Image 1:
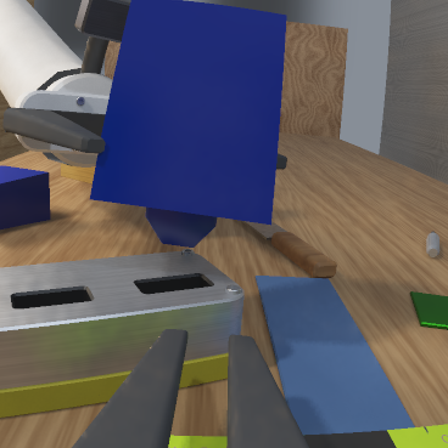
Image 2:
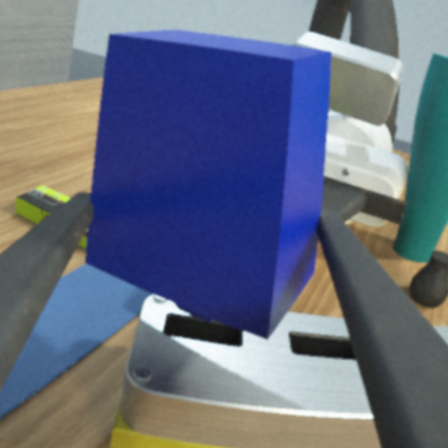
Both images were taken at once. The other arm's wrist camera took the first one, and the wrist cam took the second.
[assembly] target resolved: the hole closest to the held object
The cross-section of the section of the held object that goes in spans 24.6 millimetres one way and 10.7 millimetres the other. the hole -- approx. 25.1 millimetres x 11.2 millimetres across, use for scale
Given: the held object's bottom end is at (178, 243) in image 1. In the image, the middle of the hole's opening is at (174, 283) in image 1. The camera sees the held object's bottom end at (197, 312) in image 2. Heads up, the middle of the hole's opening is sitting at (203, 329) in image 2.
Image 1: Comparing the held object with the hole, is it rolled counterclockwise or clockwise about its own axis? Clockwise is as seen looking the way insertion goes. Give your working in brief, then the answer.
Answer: Across its leading end, its midline runs from (162, 241) to (193, 246)
Matched to the hole, that would run from (163, 243) to (192, 244)
So it's rolled about 26° clockwise
Answer: Clockwise
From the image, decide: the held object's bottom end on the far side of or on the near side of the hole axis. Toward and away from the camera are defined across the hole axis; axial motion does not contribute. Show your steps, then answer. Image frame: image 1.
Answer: Image 1: leading end at (178, 243), hole at (174, 283)
Image 2: leading end at (197, 312), hole at (203, 329)
Let g be the gap along the axis, d the offset away from image 1's camera, and s the offset to the right in image 1
s ≈ 0.9 mm
In image 1 it looks 14.0 mm out along the axis: 0.92 g + 0.39 d = 14.0
In image 2 it looks 4.9 mm out along the axis: 0.78 g - 0.6 d + 0.18 s = 4.9
Solving: g = 12.0 mm, d = 7.7 mm
Answer: Far side
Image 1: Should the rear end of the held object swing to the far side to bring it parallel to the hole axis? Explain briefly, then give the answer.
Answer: If it were straight, the held object would be seen about 72° from end-on
It's seen about 74° from end-on
Its rear end leans 74 - 72 = 2° to the far side, so its leading end points to the near side
Answer: No
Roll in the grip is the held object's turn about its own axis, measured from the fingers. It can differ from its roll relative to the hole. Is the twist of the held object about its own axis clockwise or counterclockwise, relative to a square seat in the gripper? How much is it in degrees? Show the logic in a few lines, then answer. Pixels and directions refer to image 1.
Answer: Across its leading end, its midline runs from (162, 241) to (193, 246)
Square in the fingers, that would run from (163, 243) to (192, 244)
So it's rolled about 27° clockwise
Answer: 27° clockwise
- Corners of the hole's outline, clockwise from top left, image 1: (135, 281), (200, 273), (213, 285), (144, 293)
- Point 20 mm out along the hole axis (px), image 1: (176, 228)
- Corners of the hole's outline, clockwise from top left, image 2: (168, 313), (240, 325), (240, 346), (164, 333)
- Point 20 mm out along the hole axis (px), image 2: (215, 282)
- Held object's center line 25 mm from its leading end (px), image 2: (204, 243)
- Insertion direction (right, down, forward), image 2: [-0.17, 0.95, 0.27]
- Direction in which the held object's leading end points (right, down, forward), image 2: [-0.08, 0.96, 0.27]
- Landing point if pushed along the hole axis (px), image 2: (191, 340)
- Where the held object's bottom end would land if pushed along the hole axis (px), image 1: (176, 275)
